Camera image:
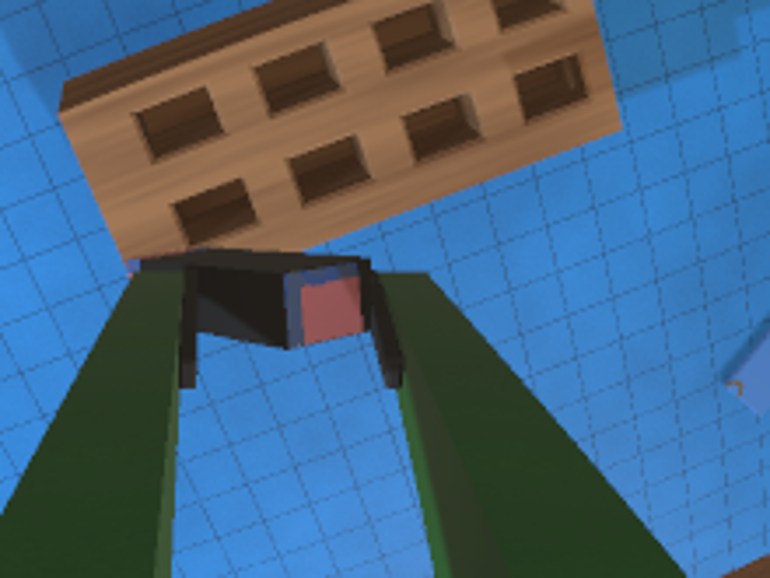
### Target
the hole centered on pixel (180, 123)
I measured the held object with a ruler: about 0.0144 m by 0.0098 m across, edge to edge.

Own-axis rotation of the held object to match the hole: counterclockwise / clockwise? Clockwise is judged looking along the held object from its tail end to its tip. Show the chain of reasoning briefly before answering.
Across its tip, its midline runs from (165, 252) to (172, 311)
Matched to the hole, that would run from (156, 255) to (180, 308)
So it's rolled about 20° clockwise
=> Counterclockwise

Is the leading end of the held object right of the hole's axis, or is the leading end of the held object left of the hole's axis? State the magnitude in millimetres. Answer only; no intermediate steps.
Left, 7.1 mm

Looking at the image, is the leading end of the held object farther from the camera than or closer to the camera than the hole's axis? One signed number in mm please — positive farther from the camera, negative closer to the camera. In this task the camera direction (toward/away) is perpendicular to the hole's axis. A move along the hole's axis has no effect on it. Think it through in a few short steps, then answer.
Tip at (168, 282), hole at (180, 123)
Gap along the axis ≈ 47.0 mm
Pushed straight in, it lands at (156, 189)
Its miss has a component of 60.1 px farther from the camera
Scale that way ≈ 4.73 px/mm
Offset = 60.1 / 4.73 = 12.7 mm
=> 12.7

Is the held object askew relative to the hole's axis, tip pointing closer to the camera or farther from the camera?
Farther

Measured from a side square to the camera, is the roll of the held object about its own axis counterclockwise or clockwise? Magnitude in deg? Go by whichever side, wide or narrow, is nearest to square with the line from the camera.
Counterclockwise, 15°

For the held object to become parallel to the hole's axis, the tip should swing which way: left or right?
Right

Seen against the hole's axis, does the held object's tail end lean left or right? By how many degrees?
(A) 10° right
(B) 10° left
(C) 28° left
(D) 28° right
D

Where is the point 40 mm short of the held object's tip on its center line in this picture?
(315, 300)

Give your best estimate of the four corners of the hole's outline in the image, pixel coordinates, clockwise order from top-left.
(134, 114), (206, 86), (224, 133), (154, 160)

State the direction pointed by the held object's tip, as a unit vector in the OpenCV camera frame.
[-0.52, -0.08, 0.85]

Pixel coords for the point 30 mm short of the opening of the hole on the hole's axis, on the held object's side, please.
(191, 169)

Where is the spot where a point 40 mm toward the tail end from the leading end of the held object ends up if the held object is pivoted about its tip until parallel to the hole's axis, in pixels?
(186, 407)
